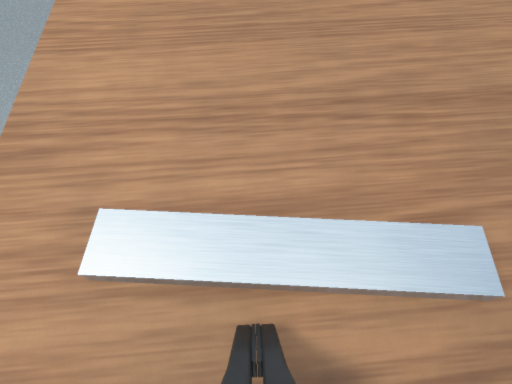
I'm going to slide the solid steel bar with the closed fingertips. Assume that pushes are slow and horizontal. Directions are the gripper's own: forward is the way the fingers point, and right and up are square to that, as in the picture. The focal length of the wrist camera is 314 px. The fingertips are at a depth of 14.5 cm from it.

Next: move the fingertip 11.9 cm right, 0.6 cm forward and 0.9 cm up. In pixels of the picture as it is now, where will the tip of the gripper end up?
[499, 296]

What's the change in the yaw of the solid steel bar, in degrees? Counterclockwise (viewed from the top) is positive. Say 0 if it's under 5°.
0
